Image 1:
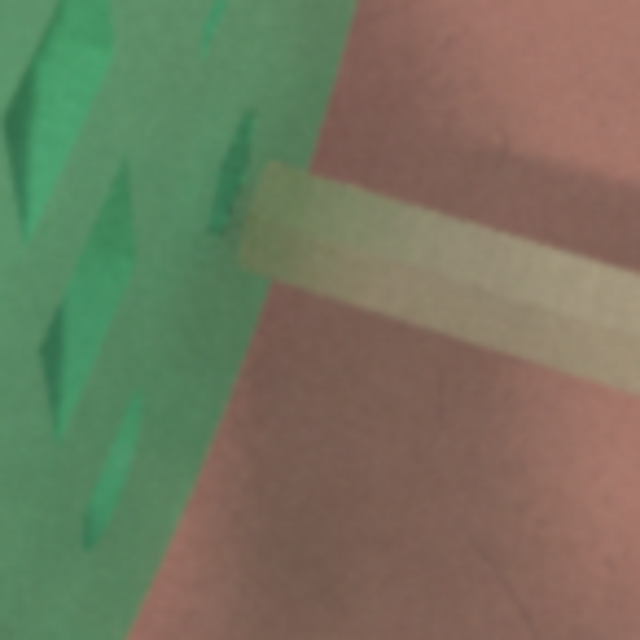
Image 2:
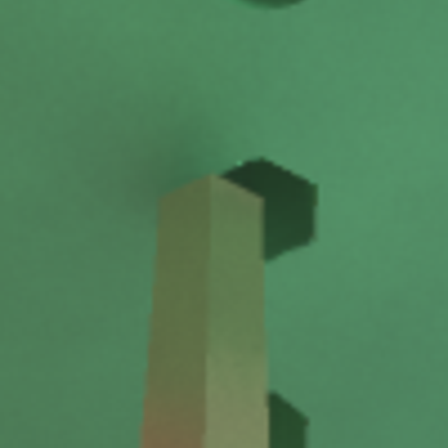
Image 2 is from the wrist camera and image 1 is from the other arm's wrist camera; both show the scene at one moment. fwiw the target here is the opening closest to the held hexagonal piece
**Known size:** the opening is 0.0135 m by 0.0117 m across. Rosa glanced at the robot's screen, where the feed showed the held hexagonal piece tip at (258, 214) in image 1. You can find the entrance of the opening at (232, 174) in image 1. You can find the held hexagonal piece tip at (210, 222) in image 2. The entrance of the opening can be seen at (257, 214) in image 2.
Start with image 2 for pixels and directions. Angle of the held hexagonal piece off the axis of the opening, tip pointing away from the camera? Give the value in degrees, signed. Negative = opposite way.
0
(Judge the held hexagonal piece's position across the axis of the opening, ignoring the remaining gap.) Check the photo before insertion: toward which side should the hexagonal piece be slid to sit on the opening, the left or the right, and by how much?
The right, 4.8 mm
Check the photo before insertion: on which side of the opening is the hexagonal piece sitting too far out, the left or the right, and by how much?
The left, 4.8 mm
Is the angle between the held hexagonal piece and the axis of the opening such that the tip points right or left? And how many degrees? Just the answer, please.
0°
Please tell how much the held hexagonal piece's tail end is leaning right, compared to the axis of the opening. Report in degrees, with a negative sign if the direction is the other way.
0
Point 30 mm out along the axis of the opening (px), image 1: (550, 272)
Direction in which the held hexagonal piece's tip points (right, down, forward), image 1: [-0.93, -0.25, 0.25]
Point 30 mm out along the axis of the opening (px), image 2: (261, 397)
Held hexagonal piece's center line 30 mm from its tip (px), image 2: (205, 410)
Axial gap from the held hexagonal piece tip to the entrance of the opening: 2.6 mm
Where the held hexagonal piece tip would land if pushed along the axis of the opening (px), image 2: (210, 208)
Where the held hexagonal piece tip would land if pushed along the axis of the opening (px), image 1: (231, 206)
